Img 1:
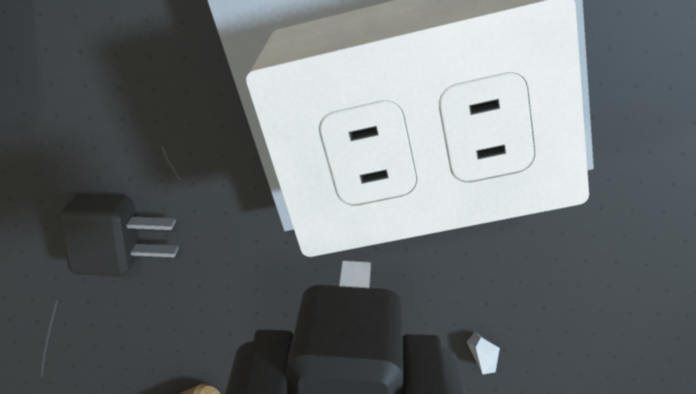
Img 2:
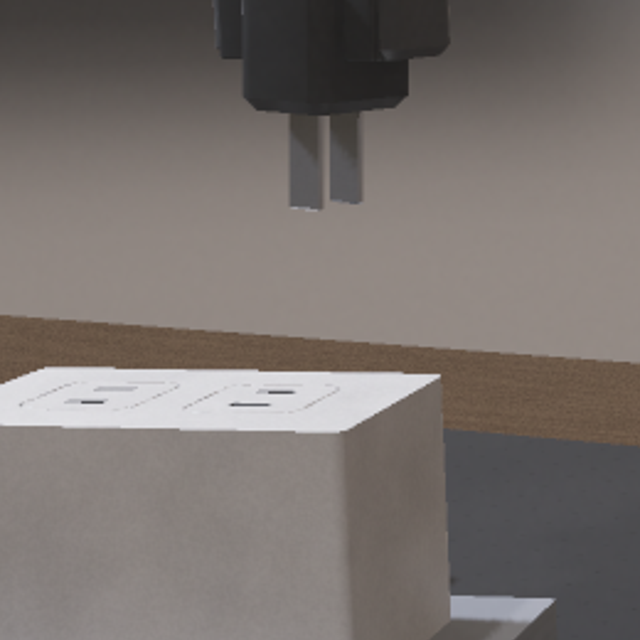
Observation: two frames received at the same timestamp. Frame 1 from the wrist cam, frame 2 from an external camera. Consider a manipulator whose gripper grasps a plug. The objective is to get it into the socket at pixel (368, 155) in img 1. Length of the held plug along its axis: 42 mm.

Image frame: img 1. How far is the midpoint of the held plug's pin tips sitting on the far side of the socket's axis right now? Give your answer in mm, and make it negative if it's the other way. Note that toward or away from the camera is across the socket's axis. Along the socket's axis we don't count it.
18.6
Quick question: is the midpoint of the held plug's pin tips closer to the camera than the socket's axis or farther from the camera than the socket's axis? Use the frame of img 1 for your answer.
farther
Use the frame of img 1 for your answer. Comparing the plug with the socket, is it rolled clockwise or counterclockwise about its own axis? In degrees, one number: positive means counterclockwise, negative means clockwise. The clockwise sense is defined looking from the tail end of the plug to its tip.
-15
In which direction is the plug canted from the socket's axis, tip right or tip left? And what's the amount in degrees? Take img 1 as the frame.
right, 3°
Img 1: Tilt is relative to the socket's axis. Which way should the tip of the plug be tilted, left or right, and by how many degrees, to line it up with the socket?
Left, 3 degrees
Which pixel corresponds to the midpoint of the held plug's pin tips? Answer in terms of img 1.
[356, 286]
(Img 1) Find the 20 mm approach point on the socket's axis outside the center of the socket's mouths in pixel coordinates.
[369, 189]
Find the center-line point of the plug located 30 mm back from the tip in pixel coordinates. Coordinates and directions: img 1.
[346, 381]
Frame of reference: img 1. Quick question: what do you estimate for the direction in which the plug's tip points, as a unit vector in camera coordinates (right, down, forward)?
[0.08, -0.47, 0.88]
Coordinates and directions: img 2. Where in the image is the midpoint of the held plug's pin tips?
[326, 206]
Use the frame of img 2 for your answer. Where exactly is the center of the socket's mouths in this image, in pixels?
[263, 398]
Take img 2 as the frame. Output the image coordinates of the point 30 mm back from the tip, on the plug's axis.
[327, 43]
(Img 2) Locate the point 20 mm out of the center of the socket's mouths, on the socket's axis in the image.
[257, 289]
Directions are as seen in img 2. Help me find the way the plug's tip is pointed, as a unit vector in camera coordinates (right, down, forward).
[-0.04, 0.98, 0.20]
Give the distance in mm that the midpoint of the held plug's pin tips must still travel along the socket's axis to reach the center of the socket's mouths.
33.0 mm
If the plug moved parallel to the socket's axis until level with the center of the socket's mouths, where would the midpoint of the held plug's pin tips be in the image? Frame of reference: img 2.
[335, 381]
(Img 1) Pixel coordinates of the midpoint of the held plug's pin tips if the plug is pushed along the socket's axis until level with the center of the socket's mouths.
[356, 216]
